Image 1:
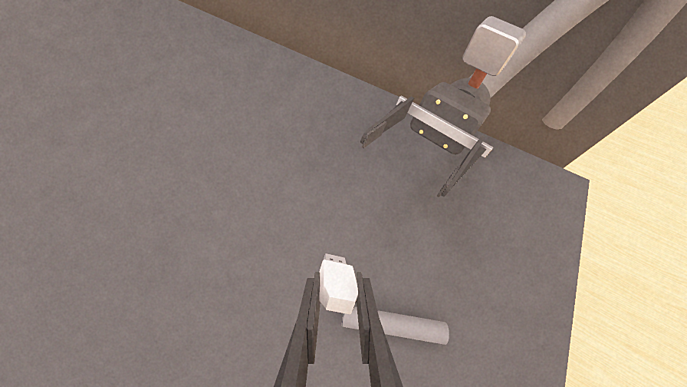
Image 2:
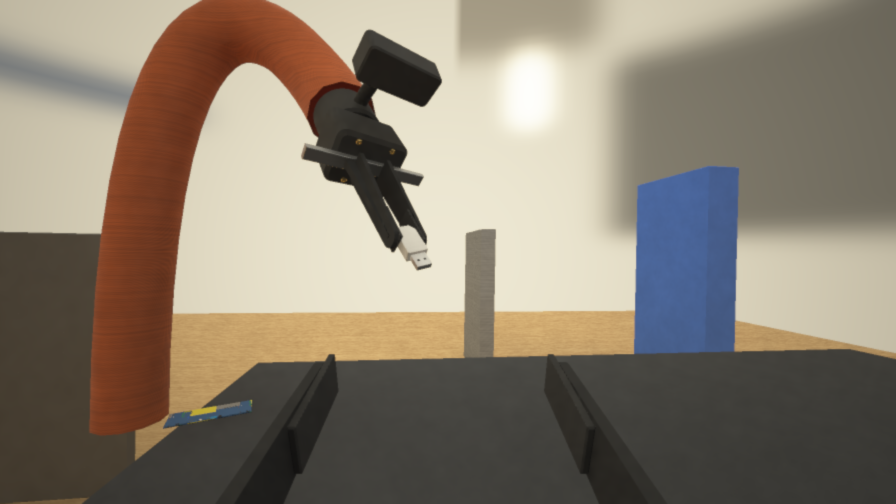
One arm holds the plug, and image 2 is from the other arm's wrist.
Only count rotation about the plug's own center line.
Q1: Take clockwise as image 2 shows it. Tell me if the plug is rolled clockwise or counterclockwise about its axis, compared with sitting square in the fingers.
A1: Counterclockwise
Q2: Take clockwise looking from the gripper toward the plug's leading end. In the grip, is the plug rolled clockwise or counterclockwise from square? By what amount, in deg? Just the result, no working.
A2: Clockwise, 16°
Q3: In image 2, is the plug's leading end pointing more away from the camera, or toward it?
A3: Toward
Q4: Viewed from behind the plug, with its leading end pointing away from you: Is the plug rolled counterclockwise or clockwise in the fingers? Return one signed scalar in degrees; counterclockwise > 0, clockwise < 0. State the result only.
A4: -16
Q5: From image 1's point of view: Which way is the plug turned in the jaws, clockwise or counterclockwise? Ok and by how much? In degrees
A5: Clockwise, 16°
